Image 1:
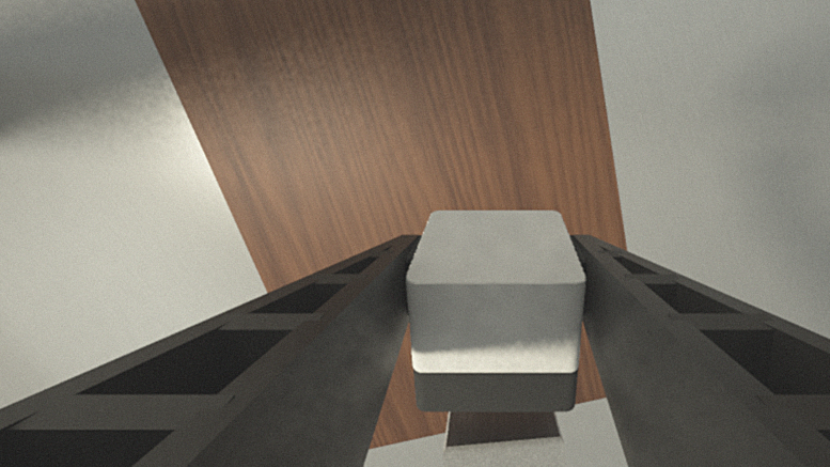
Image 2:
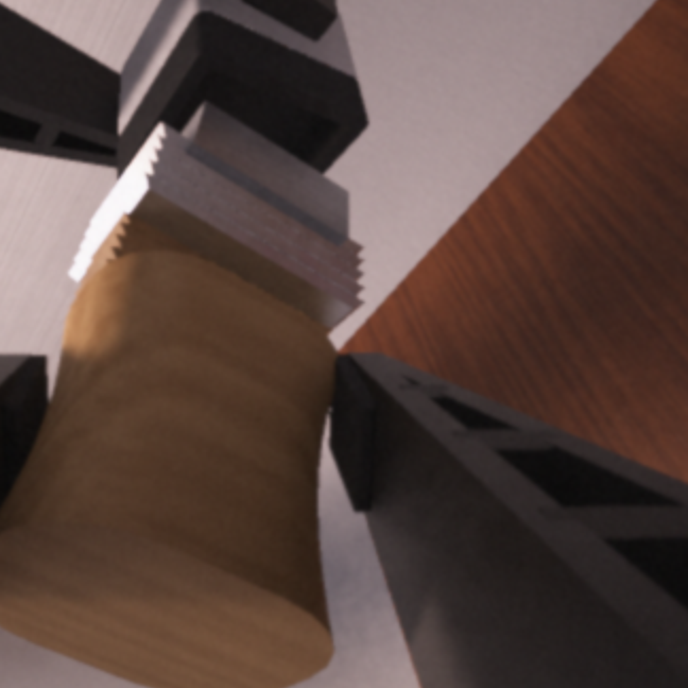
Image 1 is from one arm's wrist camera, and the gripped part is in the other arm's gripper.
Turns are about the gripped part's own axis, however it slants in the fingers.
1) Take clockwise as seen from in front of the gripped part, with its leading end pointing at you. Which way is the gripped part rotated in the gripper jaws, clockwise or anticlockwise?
anticlockwise
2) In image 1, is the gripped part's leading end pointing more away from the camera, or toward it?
toward
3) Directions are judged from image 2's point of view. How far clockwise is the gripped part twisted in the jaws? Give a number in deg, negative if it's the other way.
31
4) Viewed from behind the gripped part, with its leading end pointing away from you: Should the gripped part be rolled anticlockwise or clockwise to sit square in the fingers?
anticlockwise
